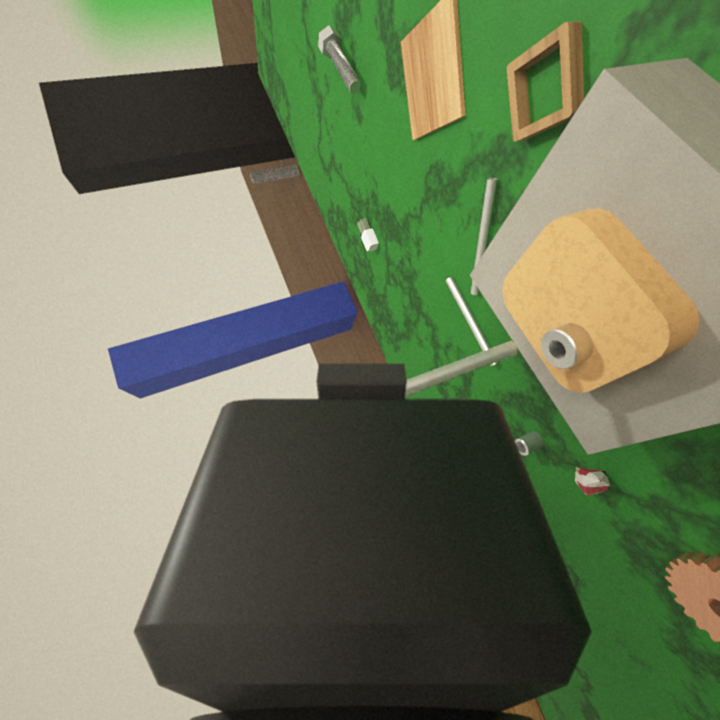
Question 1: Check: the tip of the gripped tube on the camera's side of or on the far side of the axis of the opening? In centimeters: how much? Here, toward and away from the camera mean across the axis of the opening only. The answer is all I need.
0.84 cm to the far side
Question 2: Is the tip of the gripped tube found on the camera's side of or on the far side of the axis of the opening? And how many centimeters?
0.84 cm to the far side
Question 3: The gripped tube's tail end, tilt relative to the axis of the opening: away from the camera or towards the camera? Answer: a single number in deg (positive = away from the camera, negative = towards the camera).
+11
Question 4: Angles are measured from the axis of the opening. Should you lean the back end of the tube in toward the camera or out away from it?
toward
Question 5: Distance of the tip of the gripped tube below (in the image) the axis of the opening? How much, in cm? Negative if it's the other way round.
-0.71
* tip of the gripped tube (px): x=512, y=348
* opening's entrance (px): x=557, y=349
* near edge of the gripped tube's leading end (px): x=516, y=346
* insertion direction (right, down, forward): [0.91, -0.32, 0.28]
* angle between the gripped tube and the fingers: 73 degrees
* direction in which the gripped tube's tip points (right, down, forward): [0.94, -0.34, 0.09]
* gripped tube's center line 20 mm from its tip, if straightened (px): x=472, y=364
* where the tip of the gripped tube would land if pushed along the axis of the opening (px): x=534, y=339
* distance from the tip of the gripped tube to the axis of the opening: 1.10 cm
